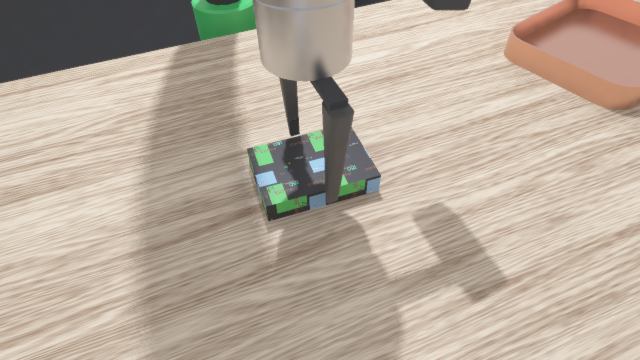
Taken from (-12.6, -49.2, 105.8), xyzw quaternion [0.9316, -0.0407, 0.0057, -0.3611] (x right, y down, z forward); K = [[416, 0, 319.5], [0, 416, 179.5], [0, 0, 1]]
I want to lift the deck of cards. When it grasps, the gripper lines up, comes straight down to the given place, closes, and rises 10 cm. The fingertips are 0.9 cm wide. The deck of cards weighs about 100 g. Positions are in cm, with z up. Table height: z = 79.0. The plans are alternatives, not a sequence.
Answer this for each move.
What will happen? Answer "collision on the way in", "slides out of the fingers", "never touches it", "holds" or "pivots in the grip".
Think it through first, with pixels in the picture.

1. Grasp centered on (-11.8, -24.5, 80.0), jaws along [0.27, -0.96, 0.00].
Open fingertips: (296, 140) and (329, 205)
Their height above the table: 1.0 cm
Way in: clear.
The fingers overlap it by 1.0 cm from their tips.
Width at the pads: 6.8 cm
Once gripped, the pads press on it head-on.
Weight: about 100 g
Center of mass: (311, 169), 0.0 cm horizontally from the middle of where it's gripped
The pads can hold that.
Answer: holds

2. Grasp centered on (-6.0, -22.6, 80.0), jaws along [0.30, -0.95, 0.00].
Open fingertips: (355, 123) and (397, 182)
Their height above the table: 1.0 cm
Way in: clear.
Between the pads: nothing. They close 0.6 cm to the side of it.
Answer: never touches it

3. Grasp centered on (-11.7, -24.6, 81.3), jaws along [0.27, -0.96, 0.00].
Open fingertips: (297, 129) and (331, 195)
Their height above the table: 2.3 cm
Way in: clear.
Between the pads: nothing. They close 0.4 cm short of it.
Answer: never touches it
